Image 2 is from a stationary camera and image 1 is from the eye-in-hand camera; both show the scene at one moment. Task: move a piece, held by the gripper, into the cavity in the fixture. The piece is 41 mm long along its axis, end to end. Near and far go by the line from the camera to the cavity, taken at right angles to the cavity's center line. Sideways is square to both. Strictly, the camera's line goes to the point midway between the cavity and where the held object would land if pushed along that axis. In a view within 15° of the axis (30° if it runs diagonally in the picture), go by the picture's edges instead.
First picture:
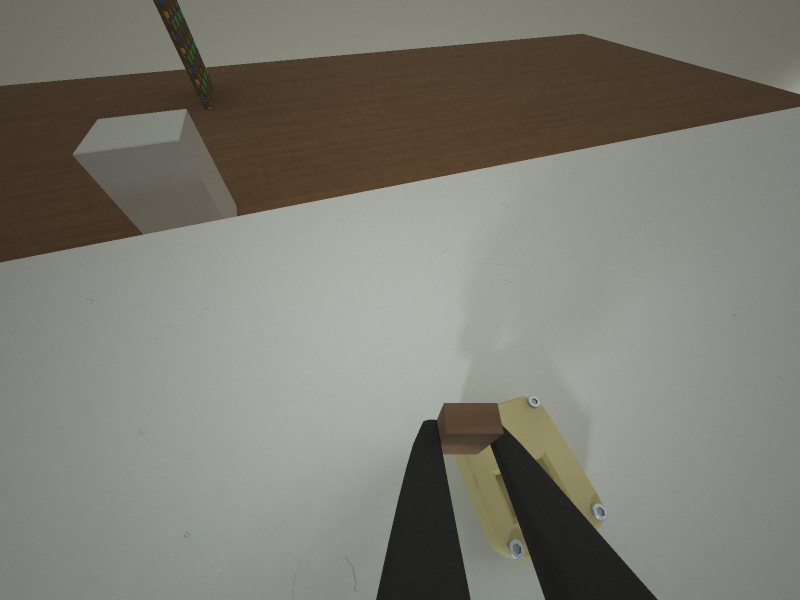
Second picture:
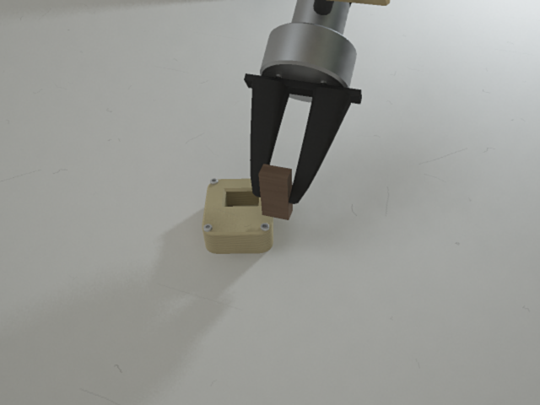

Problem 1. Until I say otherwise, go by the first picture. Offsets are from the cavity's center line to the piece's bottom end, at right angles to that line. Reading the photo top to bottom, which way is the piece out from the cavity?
Toward the top

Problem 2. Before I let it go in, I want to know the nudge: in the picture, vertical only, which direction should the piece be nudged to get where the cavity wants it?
Down

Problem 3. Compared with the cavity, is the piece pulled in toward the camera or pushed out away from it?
Pulled in

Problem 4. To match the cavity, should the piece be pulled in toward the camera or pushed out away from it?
Pushed out

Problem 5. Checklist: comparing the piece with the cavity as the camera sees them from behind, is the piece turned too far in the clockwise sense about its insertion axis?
Yes

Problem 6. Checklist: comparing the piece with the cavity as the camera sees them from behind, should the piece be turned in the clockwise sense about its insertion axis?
No

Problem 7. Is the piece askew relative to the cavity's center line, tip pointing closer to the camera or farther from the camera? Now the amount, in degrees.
Closer, 1 degree
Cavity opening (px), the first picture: (530, 485)
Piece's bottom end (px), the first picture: (454, 441)
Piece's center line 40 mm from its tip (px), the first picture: (472, 418)
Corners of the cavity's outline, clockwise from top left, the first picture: (495, 475), (543, 456), (565, 496), (514, 517)
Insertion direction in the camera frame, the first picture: [0.00, 0.61, 0.79]
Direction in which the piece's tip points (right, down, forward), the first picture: [-0.01, 0.61, 0.79]
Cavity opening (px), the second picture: (241, 196)
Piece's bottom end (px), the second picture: (277, 212)
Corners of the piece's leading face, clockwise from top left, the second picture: (266, 205), (292, 210), (288, 220), (262, 215)
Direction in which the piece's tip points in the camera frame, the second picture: [0.05, 0.71, 0.70]
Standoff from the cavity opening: 0.90 cm
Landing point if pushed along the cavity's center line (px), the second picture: (277, 220)
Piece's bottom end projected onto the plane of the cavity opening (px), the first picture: (451, 445)

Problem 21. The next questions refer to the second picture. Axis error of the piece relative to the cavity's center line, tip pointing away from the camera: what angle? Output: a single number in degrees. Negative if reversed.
0
